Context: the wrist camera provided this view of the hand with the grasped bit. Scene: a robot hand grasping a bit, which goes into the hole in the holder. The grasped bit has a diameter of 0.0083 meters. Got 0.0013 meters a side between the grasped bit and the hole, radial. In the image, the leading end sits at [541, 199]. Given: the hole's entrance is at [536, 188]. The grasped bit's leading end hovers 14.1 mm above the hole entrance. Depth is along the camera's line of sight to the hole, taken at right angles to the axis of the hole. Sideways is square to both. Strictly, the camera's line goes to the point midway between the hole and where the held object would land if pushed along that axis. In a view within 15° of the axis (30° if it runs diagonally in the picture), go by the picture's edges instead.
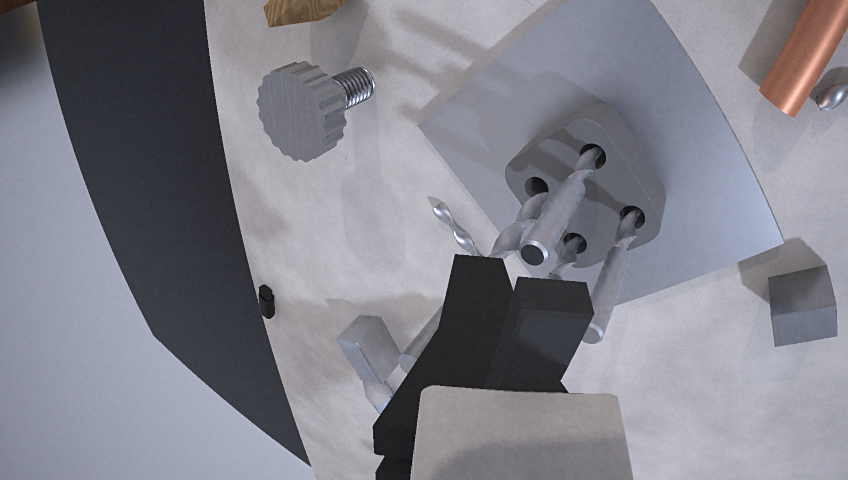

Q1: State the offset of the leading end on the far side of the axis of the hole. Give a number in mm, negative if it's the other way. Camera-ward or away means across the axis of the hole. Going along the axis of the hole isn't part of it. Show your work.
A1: Leading end at [541, 199], hole at [536, 188]
Gap along the axis ≈ 14.1 mm
Pushed straight in, it lands at [552, 183]
Its miss has a component of 13.5 px closer to the camera
Scale that way ≈ 2.02 px/mm
Offset = 13.5 / 2.02 = 6.7 mm
Answer: -6.7
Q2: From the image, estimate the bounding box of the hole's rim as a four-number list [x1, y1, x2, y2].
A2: [524, 176, 548, 199]
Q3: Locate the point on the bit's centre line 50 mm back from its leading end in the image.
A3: [486, 272]
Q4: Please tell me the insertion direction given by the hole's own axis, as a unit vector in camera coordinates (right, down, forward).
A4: [0.52, -0.52, 0.68]
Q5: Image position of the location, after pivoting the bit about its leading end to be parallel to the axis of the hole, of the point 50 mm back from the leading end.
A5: [487, 273]
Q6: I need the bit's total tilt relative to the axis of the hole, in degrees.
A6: 0 degrees
